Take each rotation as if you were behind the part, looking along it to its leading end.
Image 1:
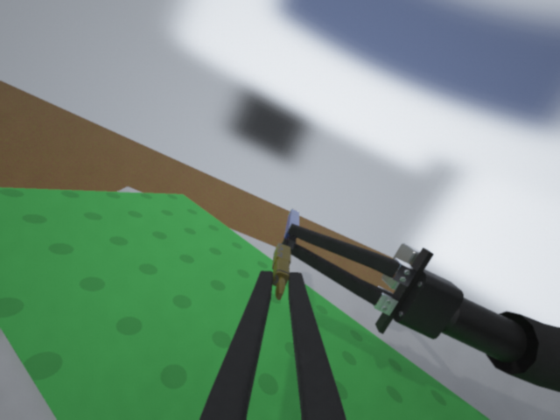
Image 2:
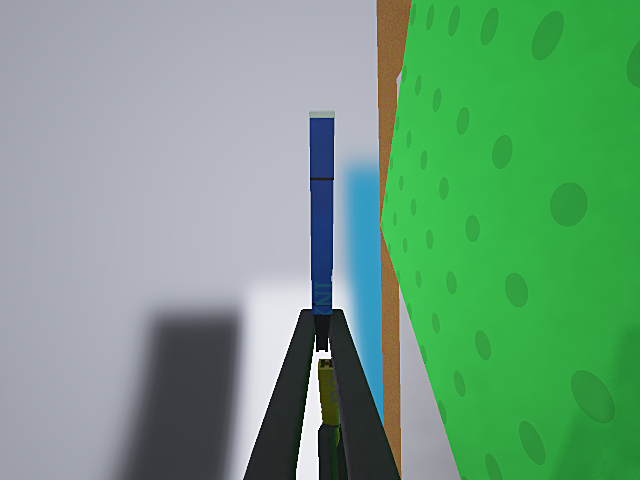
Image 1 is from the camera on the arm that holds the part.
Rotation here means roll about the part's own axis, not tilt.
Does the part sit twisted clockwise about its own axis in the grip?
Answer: yes
